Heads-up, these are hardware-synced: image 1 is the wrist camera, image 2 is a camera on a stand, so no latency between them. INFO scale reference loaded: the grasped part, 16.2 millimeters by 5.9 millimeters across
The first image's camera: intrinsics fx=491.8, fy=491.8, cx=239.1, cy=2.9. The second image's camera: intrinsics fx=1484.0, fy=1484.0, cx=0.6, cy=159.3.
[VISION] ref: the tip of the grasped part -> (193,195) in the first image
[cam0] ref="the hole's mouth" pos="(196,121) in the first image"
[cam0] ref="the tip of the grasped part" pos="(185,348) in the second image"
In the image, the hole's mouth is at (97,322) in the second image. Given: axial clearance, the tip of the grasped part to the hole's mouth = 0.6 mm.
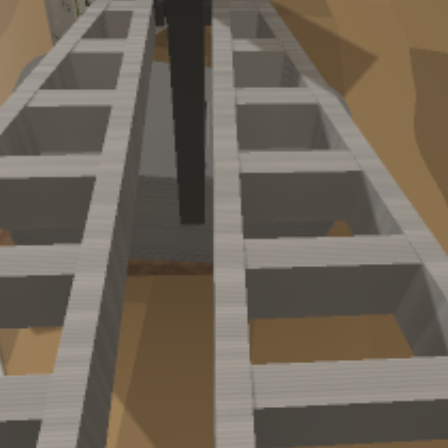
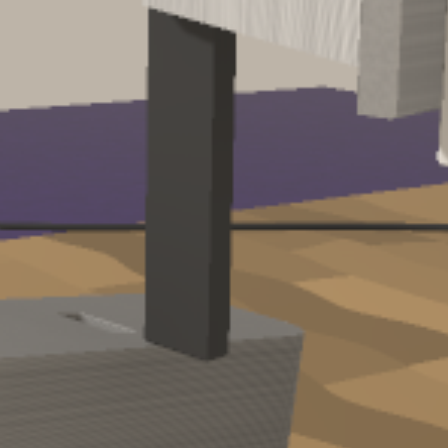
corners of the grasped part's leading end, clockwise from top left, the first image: (185,169), (203,169), (202,223), (182,224)
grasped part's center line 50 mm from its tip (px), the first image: (188,51)
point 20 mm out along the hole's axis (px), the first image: (208,73)
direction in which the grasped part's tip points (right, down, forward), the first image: [-0.04, 0.79, 0.61]
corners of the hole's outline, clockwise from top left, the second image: (58,314), (80,312), (137,331), (115,332)
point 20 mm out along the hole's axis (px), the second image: (110,225)
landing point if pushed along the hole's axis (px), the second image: (185,351)
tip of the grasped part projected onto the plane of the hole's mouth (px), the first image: (193,196)
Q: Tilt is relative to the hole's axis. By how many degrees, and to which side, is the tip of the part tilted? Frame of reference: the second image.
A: 7° to the right
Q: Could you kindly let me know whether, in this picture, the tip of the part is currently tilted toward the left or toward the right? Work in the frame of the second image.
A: The tip is tilted toward the right.
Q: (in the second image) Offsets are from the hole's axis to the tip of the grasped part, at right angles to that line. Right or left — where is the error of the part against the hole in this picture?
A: Right
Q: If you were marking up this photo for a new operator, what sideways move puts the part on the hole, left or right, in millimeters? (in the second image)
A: Left, 18 mm
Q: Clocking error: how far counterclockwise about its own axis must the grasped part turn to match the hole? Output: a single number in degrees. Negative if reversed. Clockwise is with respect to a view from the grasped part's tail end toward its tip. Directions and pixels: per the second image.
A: 0
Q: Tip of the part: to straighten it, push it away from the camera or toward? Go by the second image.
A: Toward
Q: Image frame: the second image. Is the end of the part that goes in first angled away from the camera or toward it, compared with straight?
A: away
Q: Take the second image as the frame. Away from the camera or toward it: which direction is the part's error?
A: Toward the camera.
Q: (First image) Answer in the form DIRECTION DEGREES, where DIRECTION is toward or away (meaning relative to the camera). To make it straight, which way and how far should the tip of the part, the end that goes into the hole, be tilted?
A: toward 2
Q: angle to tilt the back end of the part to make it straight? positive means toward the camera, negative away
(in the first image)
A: -2°
